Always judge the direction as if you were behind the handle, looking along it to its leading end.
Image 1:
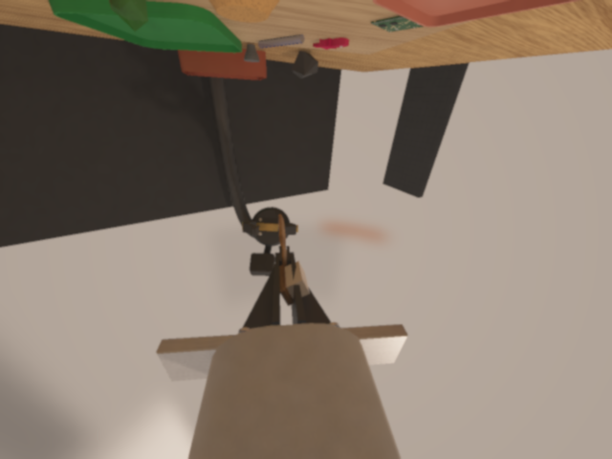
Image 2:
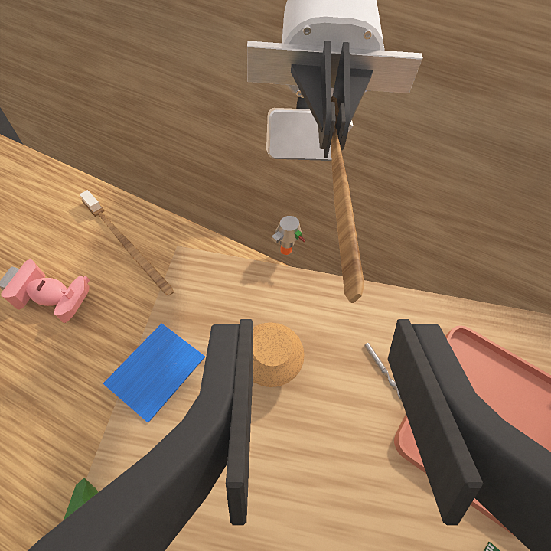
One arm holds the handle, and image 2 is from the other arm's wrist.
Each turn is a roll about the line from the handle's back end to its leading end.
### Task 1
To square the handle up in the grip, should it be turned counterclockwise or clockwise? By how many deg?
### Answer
Clockwise, 26 degrees
